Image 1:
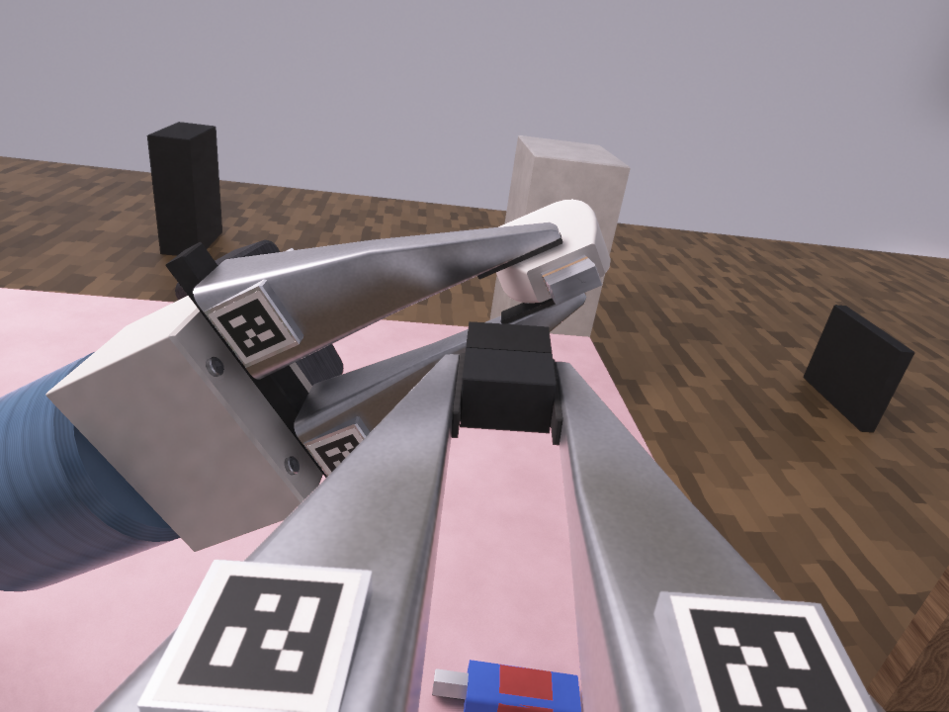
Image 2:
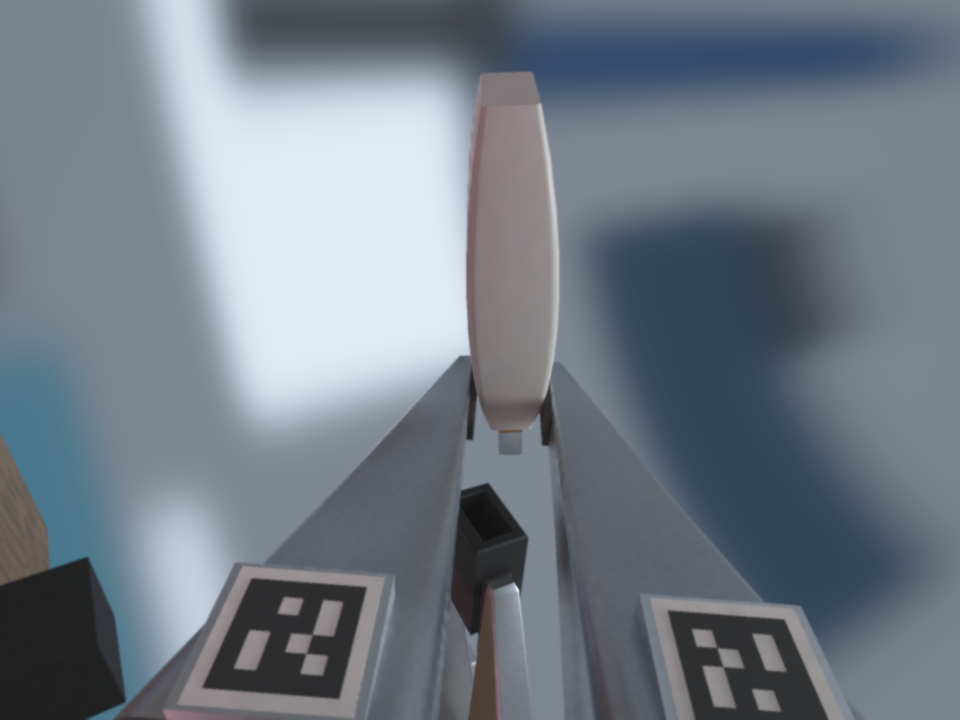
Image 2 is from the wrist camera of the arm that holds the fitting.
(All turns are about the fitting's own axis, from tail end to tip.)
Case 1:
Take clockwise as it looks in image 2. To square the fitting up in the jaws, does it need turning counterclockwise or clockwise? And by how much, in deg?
Clockwise, 3°
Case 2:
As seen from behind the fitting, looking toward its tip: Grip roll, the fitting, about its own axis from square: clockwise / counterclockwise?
Counterclockwise
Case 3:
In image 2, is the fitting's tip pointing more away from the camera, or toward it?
Away
